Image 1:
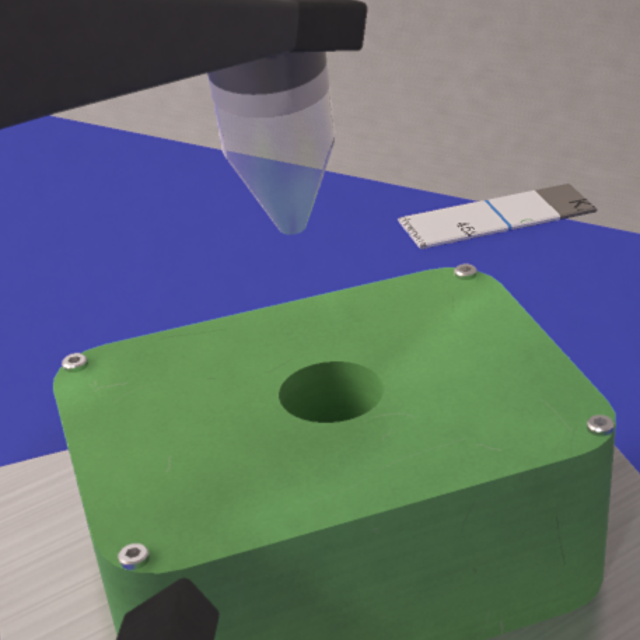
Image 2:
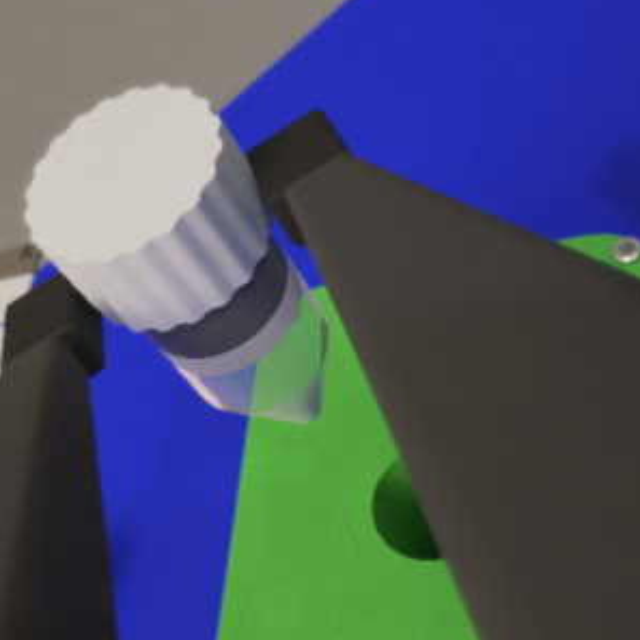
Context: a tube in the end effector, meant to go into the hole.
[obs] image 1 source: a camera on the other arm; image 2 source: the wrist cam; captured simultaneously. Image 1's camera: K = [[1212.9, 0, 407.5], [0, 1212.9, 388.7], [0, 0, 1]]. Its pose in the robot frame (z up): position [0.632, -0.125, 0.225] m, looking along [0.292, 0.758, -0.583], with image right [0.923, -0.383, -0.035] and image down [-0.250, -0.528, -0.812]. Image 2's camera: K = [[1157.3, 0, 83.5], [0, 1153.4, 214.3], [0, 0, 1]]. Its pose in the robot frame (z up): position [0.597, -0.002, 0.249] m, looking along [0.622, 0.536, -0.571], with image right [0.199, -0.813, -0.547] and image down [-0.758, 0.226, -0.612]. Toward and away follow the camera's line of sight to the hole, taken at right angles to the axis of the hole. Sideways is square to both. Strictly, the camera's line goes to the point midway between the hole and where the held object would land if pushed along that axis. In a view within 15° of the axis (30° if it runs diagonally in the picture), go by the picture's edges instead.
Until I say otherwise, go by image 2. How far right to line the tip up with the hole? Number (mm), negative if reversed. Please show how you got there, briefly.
Tip at [306, 408], hole at [433, 499]
Gap along the axis ≈ 34.3 mm
Pushed straight in, it lands at [401, 519]
Its miss has a component of 38.0 px left
Scale that way ≈ 6.33 px/mm
Offset = 38.0 / 6.33 = 6.0 mm
Answer: 6.0
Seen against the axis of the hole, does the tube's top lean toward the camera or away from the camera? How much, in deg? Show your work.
If it were straight, the tube would be seen about 41° from end-on
It's seen about 35° from end-on
Its top leans 41 - 35 = 6° toward the camera, so its tip points away from the camera
Answer: 6° toward
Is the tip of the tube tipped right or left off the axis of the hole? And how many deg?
1° left
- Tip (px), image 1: [292, 227]
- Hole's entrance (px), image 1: [331, 391]
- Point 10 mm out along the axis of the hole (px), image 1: [327, 348]
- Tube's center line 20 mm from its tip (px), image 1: [277, 129]
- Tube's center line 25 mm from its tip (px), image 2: [235, 317]
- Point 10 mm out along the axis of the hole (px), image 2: [409, 468]
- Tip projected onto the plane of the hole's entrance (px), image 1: [308, 380]
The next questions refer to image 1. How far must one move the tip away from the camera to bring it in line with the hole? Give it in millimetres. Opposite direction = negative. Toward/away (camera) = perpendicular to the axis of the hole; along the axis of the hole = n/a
-4.2
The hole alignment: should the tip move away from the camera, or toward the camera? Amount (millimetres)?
4.2 mm toward
